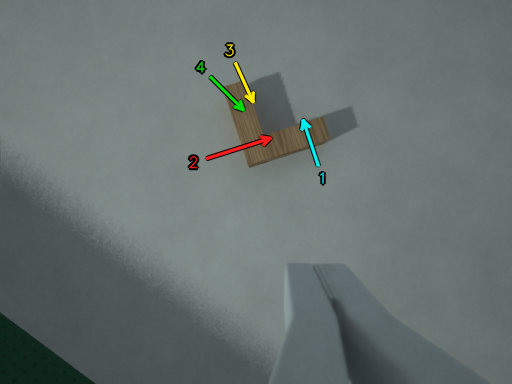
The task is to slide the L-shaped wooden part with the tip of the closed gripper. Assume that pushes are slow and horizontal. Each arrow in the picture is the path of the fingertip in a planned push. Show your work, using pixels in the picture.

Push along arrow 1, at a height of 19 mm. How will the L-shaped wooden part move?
Center of mass: (267, 131)
Path: (318, 165) to (303, 120)
Looking along the push, its line passes 33 mm right of the center of mass.
Pushing on the right turns it counterclockwise.
Answer: It slides, and turns counterclockwise by about 35° (seen from above).
